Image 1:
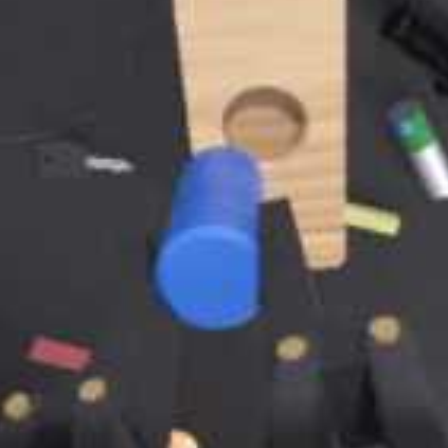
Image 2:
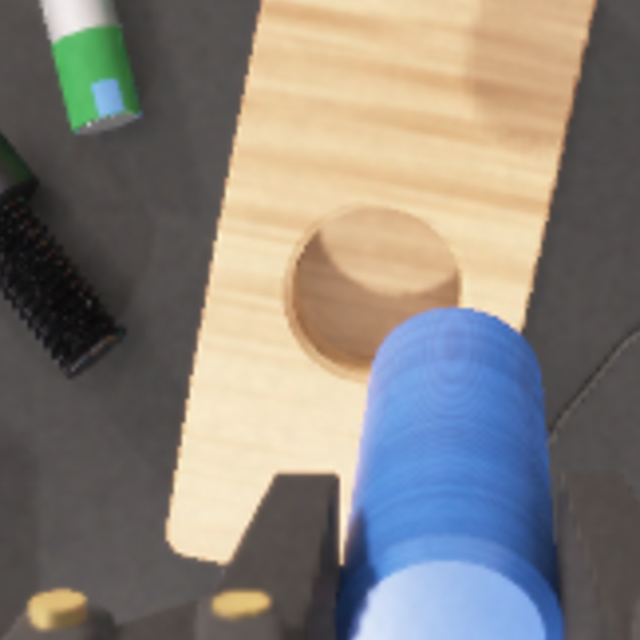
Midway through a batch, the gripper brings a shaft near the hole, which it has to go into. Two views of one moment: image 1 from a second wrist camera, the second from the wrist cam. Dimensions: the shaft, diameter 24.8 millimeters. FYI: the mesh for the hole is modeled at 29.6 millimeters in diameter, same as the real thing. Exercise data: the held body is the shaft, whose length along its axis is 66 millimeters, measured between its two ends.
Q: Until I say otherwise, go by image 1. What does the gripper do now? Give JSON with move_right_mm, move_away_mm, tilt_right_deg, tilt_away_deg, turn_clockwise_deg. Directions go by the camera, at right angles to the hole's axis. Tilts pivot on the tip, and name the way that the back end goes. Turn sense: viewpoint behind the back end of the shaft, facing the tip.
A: {"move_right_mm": 13.8, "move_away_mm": 3.2, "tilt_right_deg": 1, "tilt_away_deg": 13, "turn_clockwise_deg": 0}
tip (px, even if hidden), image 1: (222, 184)
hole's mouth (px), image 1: (263, 128)
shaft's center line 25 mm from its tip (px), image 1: (219, 214)
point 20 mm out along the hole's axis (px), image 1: (266, 155)
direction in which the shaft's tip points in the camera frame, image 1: [0.03, -0.43, 0.90]
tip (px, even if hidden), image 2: (455, 381)
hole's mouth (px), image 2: (376, 293)
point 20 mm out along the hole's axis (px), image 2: (372, 312)
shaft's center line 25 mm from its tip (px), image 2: (453, 461)
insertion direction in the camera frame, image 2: [0.00, -0.32, 0.95]
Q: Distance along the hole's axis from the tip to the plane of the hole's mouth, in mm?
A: Unclear at this size: roughly 34 to 60 mm. A closer look would help.
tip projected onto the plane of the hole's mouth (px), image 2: (450, 328)
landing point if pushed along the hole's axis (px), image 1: (222, 121)
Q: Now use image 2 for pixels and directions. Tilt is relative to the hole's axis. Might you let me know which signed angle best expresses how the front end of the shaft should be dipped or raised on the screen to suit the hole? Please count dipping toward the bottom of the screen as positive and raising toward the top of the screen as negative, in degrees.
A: +13°
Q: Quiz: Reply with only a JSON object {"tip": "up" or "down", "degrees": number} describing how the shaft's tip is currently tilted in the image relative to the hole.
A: {"tip": "up", "degrees": 13}
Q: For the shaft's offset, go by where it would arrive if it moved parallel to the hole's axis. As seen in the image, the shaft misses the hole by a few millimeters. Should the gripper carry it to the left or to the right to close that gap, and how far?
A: To the left, 12.7 mm
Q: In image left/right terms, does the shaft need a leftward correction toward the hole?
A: Yes
